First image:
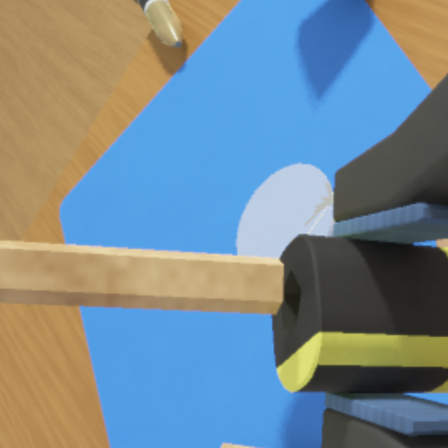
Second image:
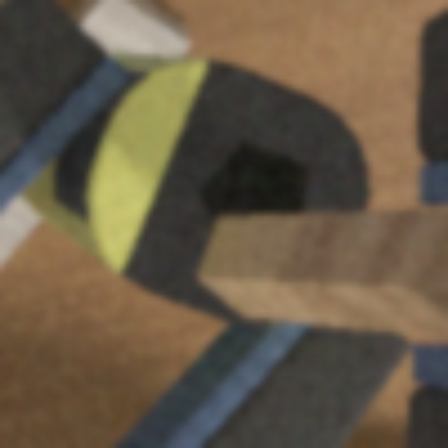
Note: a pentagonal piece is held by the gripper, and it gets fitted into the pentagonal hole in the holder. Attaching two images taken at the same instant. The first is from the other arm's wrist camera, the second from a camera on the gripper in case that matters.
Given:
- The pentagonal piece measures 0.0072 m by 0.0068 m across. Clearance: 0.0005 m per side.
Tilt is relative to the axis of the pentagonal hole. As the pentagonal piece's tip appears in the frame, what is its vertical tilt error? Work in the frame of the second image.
Tip tilted down
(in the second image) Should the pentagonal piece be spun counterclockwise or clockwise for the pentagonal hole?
Clockwise
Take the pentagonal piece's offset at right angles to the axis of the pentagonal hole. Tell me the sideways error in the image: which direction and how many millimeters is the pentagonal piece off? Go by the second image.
Left, 1.5 mm
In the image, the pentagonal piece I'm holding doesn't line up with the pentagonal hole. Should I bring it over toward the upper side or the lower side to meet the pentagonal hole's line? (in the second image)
upper
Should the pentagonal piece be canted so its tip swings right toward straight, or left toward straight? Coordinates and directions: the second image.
Right
